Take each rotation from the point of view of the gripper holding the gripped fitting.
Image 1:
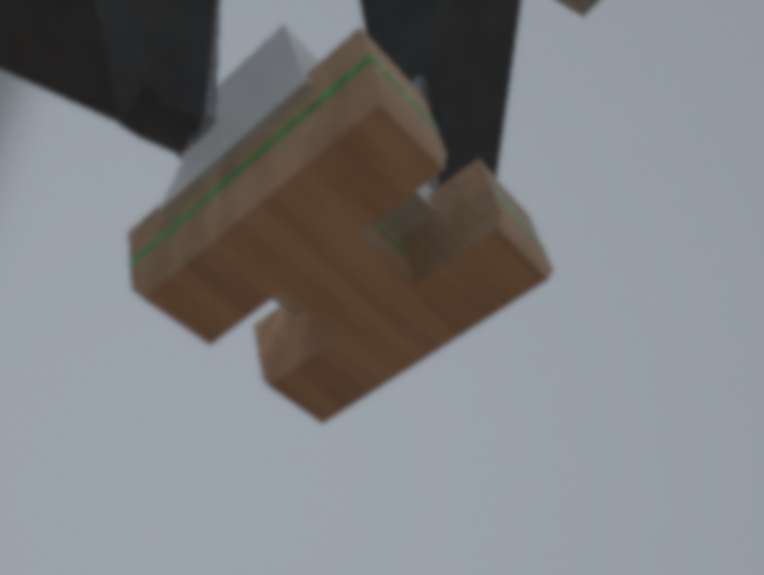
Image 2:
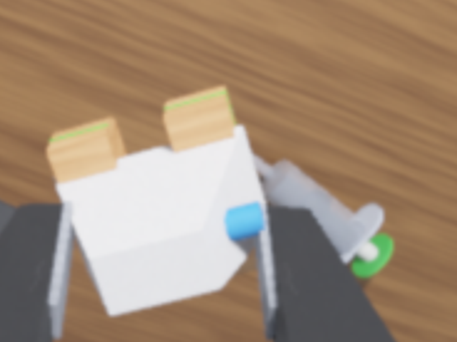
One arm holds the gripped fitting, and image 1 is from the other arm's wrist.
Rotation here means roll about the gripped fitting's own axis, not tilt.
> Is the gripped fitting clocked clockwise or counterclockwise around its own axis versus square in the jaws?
counterclockwise

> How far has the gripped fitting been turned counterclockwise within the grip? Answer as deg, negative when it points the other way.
+18
